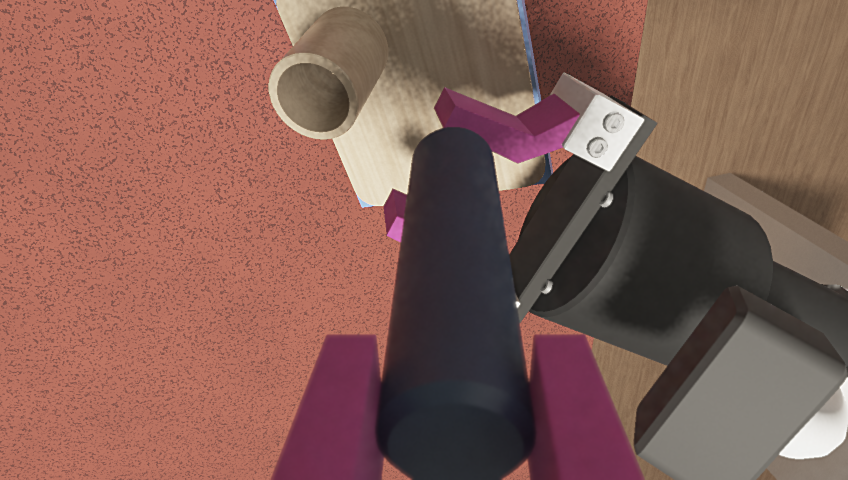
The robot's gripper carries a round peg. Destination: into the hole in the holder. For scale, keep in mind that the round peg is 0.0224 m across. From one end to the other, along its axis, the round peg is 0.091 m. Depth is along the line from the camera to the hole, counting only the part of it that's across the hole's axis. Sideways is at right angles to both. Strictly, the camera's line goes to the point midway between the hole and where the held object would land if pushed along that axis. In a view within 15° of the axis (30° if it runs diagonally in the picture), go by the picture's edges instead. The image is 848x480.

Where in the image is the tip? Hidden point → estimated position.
[452, 163]

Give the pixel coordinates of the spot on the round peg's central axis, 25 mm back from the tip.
[453, 208]

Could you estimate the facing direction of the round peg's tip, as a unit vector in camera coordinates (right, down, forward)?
[0.04, -0.54, 0.84]

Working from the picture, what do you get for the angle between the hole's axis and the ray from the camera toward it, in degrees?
33.8

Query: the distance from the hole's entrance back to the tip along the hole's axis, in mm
21.4

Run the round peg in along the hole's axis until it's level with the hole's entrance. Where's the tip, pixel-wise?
[462, 124]

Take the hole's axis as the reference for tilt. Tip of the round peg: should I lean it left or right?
Right.

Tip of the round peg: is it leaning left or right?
Left.

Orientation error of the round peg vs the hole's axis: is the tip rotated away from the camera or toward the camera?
away

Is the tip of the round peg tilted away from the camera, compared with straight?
Yes
